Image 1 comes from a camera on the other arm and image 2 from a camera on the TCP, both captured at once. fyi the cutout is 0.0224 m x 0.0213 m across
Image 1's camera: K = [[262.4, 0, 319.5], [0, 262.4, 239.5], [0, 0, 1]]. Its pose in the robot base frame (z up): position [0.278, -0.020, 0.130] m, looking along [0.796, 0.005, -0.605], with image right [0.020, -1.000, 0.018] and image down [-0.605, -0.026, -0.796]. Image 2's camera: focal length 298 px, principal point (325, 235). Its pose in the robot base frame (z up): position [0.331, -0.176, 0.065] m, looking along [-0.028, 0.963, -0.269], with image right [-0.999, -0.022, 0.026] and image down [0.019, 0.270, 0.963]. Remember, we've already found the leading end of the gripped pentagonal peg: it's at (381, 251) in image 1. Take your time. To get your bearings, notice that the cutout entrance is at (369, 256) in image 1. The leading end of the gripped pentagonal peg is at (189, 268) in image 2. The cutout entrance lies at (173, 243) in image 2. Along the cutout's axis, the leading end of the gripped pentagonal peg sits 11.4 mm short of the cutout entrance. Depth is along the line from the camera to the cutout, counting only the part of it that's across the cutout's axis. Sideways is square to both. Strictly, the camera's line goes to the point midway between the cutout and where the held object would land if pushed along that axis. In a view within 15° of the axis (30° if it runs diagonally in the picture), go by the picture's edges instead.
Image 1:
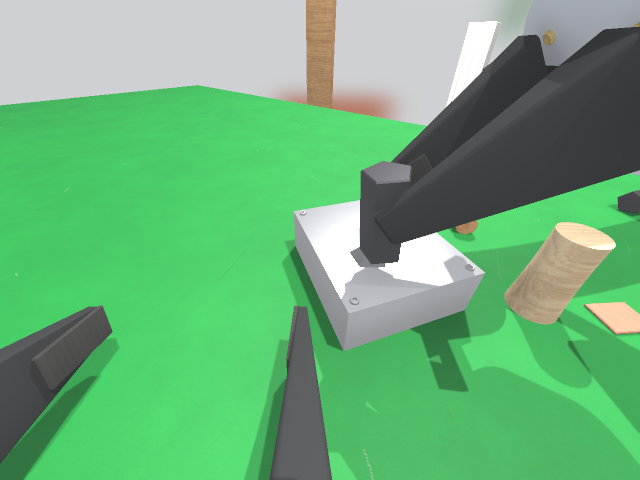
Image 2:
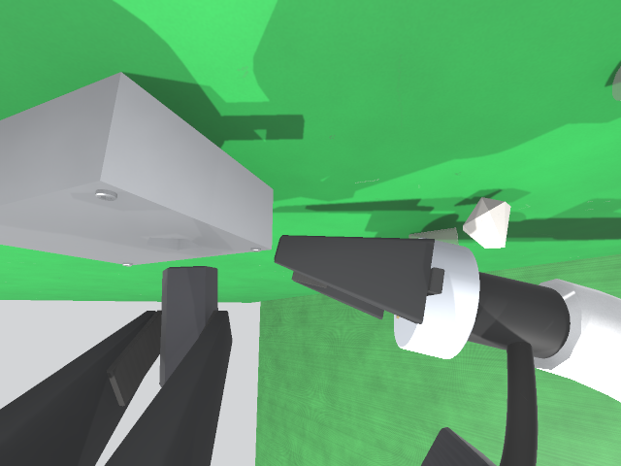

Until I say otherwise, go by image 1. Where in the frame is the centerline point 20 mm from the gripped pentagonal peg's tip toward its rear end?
(383, 220)

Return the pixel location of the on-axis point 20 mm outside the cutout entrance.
(374, 227)

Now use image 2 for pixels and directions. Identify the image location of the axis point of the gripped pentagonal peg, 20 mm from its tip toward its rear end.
(189, 317)

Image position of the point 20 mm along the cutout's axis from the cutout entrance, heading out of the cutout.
(167, 290)

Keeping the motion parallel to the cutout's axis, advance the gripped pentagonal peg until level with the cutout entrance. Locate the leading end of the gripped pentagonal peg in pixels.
(192, 241)

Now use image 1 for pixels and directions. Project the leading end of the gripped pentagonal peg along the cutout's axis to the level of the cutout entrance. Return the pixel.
(377, 267)

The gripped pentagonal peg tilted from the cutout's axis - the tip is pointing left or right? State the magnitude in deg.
right, 5 degrees

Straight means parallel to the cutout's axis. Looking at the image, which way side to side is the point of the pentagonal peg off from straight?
Right

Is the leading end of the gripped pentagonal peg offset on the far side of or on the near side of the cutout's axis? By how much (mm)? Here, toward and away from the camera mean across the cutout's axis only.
near side, 8.5 mm

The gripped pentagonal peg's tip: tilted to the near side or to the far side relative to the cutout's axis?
far side

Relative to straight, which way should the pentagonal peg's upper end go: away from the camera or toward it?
Its upper end should go away from the camera.

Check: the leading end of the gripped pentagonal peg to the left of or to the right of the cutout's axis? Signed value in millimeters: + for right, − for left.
5.8

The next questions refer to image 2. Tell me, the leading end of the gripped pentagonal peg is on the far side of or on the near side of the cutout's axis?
near side

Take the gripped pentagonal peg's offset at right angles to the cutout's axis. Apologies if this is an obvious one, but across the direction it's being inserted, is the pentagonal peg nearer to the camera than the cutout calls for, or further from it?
nearer
